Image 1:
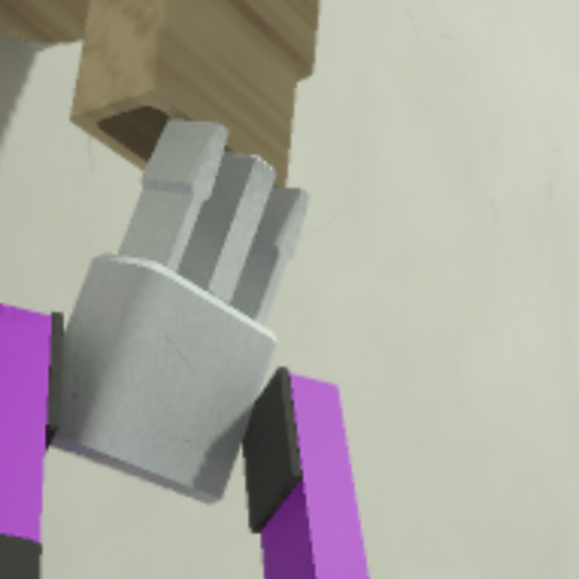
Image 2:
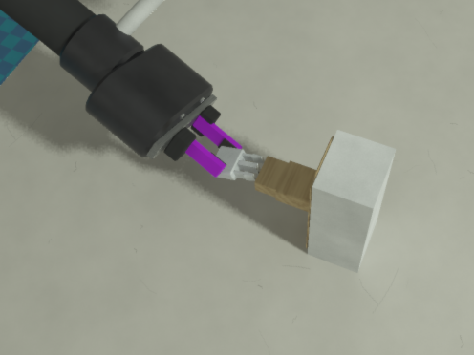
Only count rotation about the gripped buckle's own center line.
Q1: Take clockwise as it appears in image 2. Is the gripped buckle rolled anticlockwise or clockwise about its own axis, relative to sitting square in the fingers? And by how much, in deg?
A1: 29.8° anticlockwise
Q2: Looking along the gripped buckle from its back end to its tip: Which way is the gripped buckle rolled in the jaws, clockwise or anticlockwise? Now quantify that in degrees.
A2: 29.8° clockwise
